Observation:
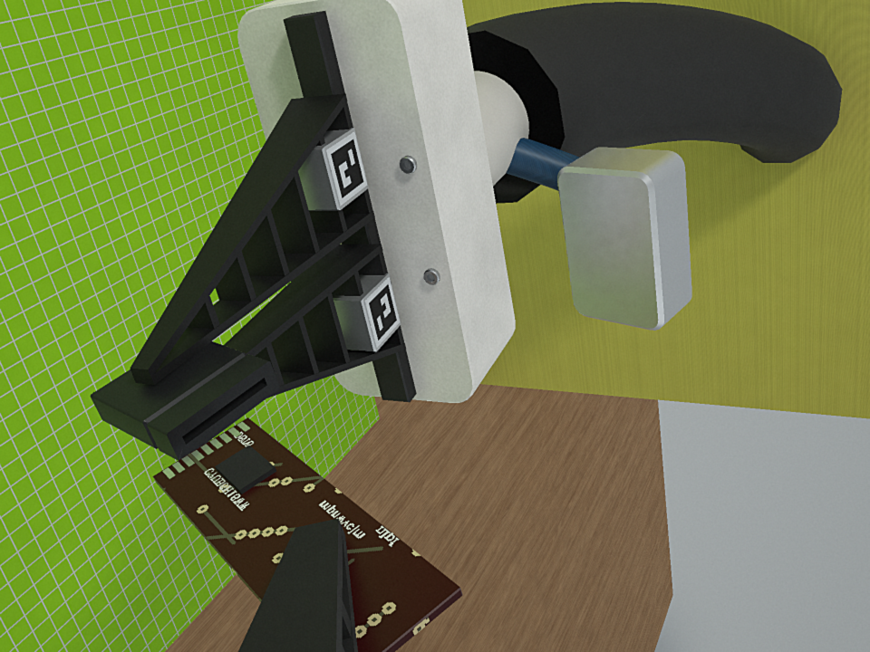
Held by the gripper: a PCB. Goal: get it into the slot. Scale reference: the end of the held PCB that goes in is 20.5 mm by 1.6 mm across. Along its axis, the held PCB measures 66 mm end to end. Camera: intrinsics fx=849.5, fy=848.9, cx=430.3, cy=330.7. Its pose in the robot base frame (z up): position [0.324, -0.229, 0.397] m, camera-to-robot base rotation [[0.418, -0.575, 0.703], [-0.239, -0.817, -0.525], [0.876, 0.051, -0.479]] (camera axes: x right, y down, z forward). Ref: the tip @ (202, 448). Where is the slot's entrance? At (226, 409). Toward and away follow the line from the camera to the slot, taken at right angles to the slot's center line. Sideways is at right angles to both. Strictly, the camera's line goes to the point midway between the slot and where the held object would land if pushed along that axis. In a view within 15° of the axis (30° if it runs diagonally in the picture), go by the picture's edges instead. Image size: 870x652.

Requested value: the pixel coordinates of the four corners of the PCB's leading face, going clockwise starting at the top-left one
(152, 476), (247, 417), (250, 423), (155, 482)
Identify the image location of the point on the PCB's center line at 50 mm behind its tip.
(340, 579)
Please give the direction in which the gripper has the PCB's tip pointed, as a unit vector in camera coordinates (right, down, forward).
[-0.60, -0.28, 0.75]
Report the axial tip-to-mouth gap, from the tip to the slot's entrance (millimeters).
4 mm
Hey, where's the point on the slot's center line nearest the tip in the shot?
(238, 415)
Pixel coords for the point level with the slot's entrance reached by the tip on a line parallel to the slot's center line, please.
(190, 442)
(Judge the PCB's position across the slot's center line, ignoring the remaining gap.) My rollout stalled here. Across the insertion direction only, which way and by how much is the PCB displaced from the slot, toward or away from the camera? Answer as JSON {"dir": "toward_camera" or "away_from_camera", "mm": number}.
{"dir": "toward_camera", "mm": 4}
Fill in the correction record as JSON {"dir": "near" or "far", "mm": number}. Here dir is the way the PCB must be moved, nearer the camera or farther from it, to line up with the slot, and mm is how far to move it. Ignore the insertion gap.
{"dir": "far", "mm": 4}
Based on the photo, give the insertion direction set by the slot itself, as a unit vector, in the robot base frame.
[0.25, 0.00, -0.97]
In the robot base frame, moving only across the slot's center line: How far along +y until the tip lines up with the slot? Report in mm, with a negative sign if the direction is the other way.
1
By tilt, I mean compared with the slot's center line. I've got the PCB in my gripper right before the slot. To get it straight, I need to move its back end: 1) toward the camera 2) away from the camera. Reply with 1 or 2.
2
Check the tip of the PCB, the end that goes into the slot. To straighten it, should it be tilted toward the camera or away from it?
Toward the camera
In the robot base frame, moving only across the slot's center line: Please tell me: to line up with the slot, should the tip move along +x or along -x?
+x
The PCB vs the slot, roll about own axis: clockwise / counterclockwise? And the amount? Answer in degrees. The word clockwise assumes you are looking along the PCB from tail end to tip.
Counterclockwise, 1°
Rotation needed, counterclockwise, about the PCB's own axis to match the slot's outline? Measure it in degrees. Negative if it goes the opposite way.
-1
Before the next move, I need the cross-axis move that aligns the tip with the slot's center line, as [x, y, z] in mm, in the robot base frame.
[9.2, 0.9, 2.4]
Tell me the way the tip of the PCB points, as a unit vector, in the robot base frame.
[0.43, -0.02, -0.90]
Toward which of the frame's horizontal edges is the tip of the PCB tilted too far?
Toward the top edge
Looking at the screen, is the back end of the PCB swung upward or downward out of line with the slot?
downward
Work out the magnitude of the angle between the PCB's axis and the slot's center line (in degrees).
11°
